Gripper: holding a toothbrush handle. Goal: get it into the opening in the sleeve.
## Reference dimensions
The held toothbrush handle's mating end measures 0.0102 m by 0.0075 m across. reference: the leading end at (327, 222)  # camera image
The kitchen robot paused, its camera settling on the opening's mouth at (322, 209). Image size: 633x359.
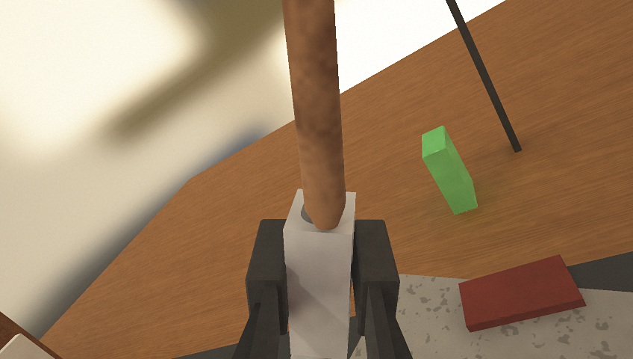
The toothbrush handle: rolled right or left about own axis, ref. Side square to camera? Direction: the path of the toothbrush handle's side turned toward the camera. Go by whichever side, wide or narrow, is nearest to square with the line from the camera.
left
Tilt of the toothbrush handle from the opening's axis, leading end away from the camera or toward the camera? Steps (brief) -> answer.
Leading end at (327, 222)
30 mm back along its center line: (313, 62)
If it were straight, that would be at (328, 63)
The difference has a component of 2.4 px away from the camera
At about 1.26 px/mm, that's 2.4 / 1.26 = 1.9 mm
Its rear end leans asin(1.9 / 30) = 4° that way, so its leading end points toward the camera
Answer: toward
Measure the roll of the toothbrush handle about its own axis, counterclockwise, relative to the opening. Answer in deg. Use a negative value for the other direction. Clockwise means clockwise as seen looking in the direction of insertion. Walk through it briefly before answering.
Across its leading end, its midline runs from (315, 222) to (338, 222)
Matched to the opening, that would run from (315, 222) to (338, 222)
So it's rolled about 0°
Answer: 0
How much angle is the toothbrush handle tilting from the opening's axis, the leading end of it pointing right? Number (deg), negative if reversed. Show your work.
Leading end at (327, 222)
30 mm back along its center line: (313, 62)
If it were straight, that would be at (328, 63)
The difference has a component of 14.9 px left
At about 6.27 px/mm, that's 14.9 / 6.27 = 2.4 mm
Its rear end leans asin(2.4 / 30) = 5° that way, so its leading end points right
Answer: 5
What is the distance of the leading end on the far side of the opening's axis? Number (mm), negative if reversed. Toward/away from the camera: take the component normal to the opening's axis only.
-5.2
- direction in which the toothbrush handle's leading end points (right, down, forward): [0.08, 0.91, 0.42]
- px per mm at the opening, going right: 4.8
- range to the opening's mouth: 7.8 cm
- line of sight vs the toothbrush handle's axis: 59°
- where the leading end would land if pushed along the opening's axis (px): (327, 223)
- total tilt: 6°
